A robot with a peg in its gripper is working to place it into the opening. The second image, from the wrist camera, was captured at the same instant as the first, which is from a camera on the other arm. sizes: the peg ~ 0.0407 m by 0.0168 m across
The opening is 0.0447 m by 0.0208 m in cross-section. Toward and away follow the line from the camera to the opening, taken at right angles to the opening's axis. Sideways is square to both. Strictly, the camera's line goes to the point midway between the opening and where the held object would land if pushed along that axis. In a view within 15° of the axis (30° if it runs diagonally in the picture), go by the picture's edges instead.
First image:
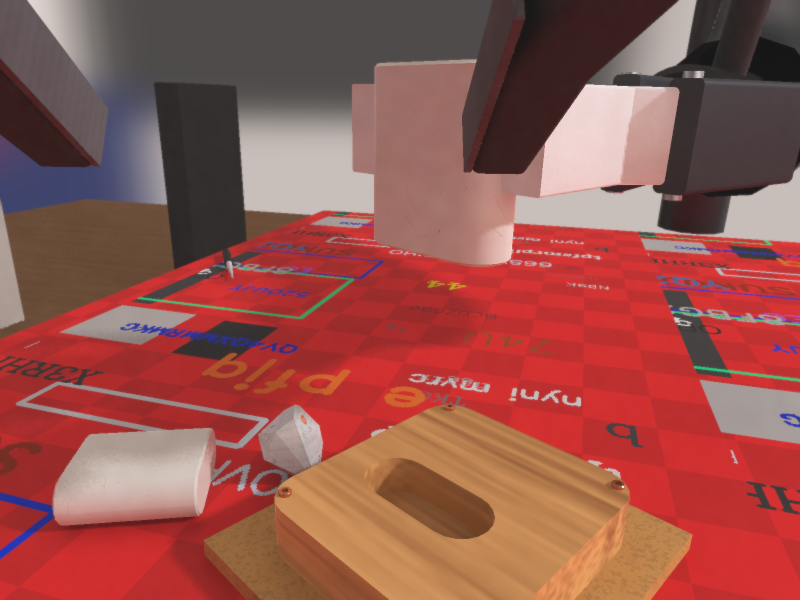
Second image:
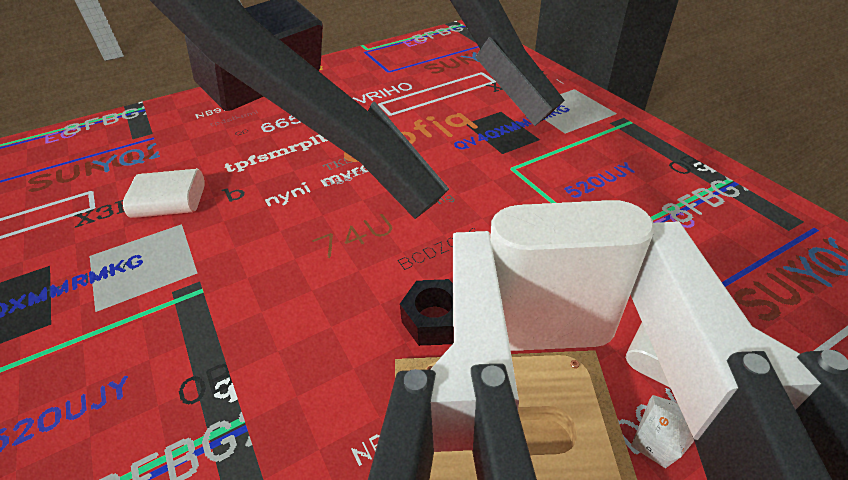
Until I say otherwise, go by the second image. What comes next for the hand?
It's lined up and straight, so slide it straight in.

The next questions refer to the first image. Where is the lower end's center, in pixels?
(438, 249)

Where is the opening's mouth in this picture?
(426, 494)

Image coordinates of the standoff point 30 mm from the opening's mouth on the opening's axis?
(429, 404)

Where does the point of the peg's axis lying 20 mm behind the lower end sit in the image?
(441, 170)

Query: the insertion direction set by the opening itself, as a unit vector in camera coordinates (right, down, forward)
[-0.01, 0.95, 0.33]

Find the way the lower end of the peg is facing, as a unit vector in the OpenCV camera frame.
[-0.01, 0.94, 0.34]

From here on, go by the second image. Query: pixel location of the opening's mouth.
(523, 430)

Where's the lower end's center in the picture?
(548, 327)

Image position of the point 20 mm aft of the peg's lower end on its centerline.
(558, 285)

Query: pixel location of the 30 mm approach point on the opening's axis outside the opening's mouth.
(531, 394)

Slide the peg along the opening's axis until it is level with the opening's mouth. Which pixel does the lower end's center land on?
(523, 432)

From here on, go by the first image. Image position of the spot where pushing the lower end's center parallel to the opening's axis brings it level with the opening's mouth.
(428, 493)
